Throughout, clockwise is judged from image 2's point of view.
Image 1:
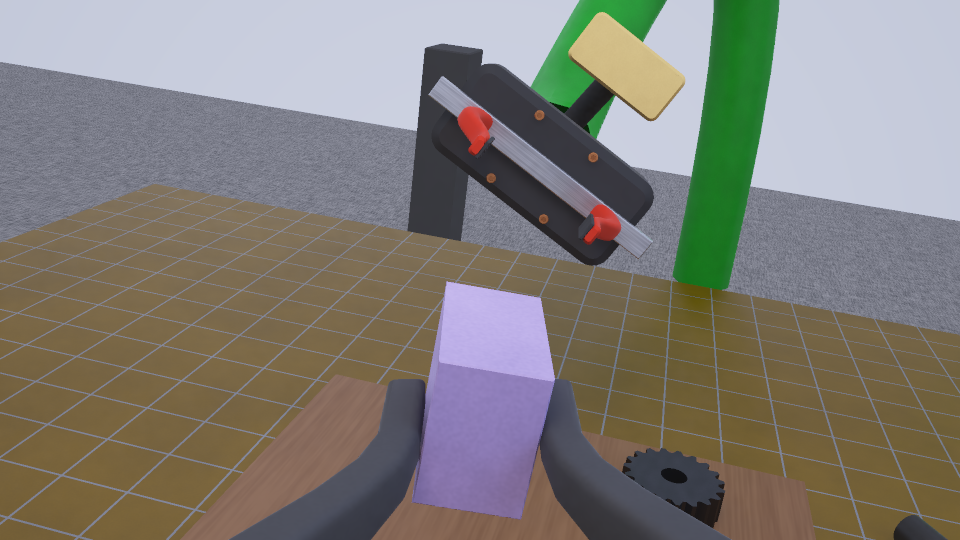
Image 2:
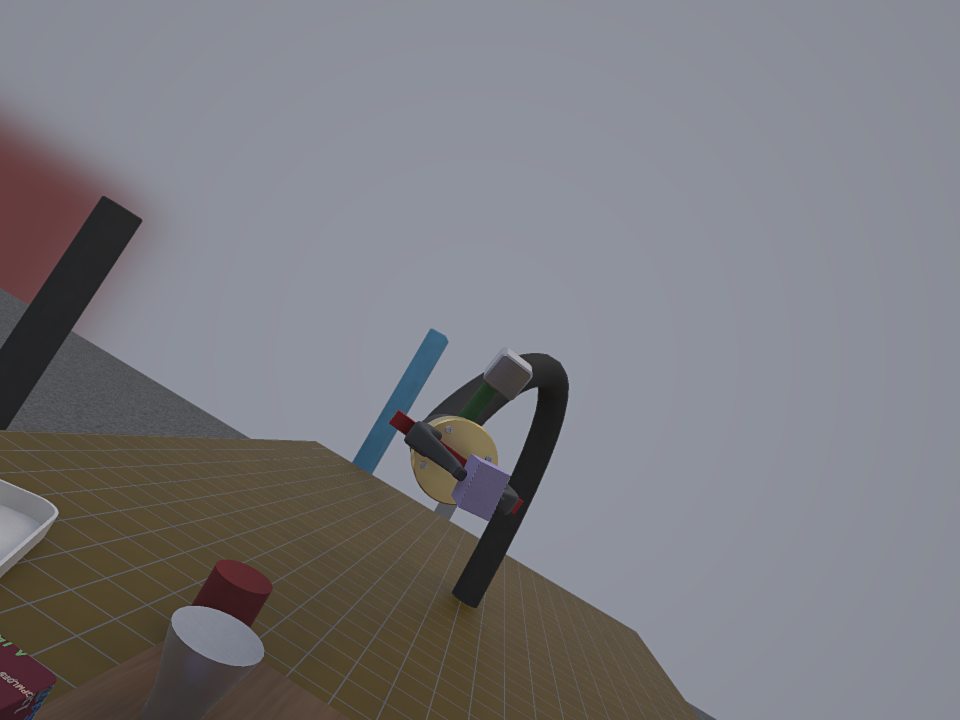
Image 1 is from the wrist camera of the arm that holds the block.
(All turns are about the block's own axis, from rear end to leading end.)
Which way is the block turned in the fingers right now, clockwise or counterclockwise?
Counterclockwise
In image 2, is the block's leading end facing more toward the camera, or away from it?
Toward
